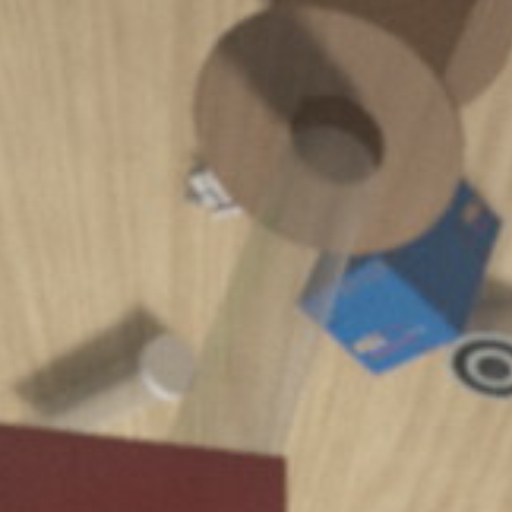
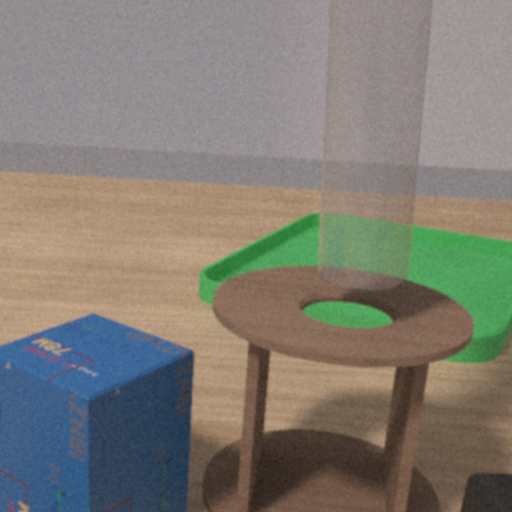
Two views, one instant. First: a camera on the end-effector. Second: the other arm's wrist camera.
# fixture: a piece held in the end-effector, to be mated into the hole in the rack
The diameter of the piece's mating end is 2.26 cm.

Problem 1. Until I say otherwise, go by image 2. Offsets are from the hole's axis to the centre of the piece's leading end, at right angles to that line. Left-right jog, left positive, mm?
2.6 mm
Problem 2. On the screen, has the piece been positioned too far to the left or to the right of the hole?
It has been positioned too far to the right.
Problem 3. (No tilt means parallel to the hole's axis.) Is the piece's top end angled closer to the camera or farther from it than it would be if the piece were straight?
It's angled closer to the camera.
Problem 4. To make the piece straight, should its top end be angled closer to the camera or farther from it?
It should be angled farther from the camera.
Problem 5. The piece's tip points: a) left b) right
b
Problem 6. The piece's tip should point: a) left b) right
a
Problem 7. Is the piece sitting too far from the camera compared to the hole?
No
